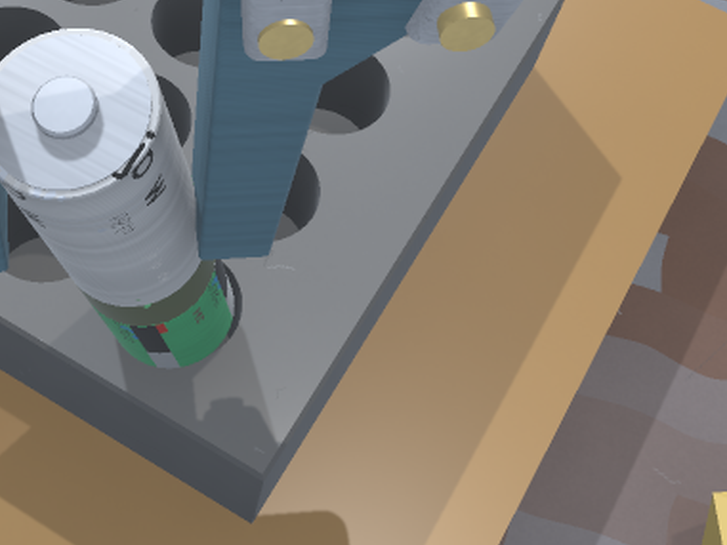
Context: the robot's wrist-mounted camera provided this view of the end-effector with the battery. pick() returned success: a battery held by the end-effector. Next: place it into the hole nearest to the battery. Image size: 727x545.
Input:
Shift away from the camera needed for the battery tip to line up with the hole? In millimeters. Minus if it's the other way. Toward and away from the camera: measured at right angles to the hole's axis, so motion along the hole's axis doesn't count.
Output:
2.1
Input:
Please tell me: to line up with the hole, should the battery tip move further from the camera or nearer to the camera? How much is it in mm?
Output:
further, 2.1 mm
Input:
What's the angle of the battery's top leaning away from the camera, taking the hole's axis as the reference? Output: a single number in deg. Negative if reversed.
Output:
-9
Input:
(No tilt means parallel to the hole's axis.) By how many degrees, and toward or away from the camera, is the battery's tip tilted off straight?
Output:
9 degrees, away from the camera.
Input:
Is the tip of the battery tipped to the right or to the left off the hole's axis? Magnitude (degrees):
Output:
right, 10 degrees
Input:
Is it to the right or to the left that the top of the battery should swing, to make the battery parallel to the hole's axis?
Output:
right
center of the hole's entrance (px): (176, 301)
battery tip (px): (172, 308)
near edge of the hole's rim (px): (173, 362)
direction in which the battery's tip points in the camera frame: [0.13, 0.32, 0.94]
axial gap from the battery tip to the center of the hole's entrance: 2.1 mm
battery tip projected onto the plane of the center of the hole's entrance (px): (171, 314)
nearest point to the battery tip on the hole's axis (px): (177, 295)
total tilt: 14 degrees
